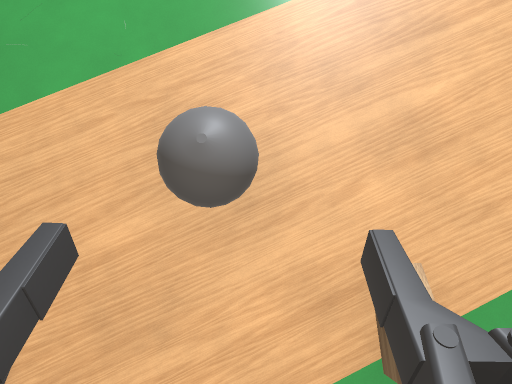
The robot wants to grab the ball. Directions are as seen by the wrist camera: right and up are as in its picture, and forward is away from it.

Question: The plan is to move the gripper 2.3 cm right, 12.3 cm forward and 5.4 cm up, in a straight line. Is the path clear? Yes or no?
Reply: No

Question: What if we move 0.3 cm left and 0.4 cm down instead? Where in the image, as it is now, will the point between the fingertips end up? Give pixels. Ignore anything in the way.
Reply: [208, 258]

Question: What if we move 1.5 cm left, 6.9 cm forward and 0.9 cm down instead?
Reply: [202, 240]

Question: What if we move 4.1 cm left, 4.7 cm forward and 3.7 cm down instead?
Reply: [131, 316]
